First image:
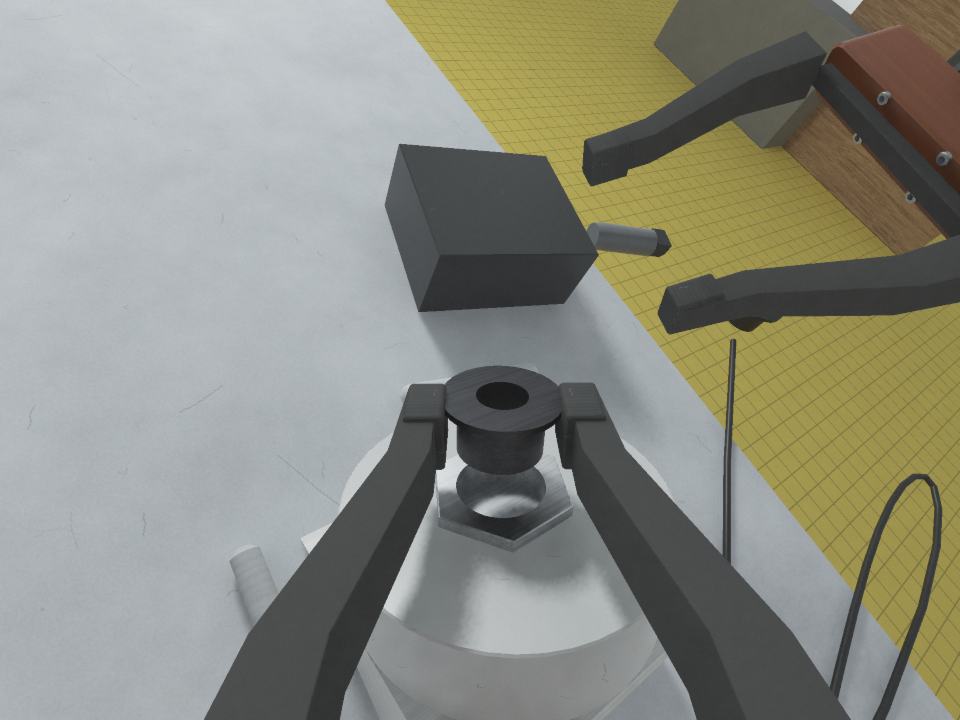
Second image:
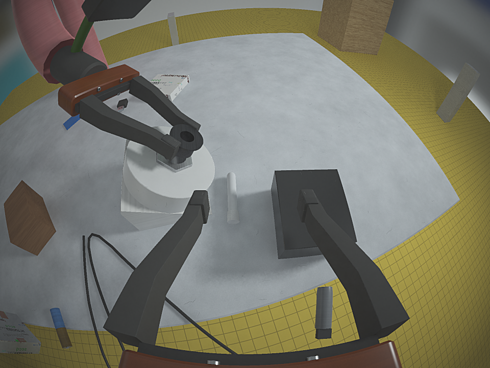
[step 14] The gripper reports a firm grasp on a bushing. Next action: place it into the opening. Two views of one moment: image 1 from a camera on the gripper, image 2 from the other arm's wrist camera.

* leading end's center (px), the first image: [499, 446]
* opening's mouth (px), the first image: [500, 484]
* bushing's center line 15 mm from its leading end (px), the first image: [502, 403]
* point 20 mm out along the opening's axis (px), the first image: [502, 429]
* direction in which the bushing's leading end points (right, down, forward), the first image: [-0.02, 0.88, 0.48]
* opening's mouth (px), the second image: [174, 154]
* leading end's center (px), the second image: [181, 148]
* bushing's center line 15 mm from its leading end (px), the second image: [186, 138]
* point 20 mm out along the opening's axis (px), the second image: [180, 140]
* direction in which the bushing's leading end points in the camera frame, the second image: [-0.52, 0.55, 0.65]
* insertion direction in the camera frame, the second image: [-0.50, 0.58, 0.64]
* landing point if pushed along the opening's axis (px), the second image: [178, 155]
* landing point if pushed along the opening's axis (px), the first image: [498, 475]
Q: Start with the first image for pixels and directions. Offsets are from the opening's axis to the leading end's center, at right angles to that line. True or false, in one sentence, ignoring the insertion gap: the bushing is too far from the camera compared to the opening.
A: True, it is too far from the camera.
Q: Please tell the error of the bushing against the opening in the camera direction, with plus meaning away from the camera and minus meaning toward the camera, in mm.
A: +4.0 mm
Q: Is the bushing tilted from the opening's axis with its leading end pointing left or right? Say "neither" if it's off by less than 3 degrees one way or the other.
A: neither
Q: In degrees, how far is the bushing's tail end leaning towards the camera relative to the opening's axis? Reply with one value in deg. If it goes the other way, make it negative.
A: -1.4
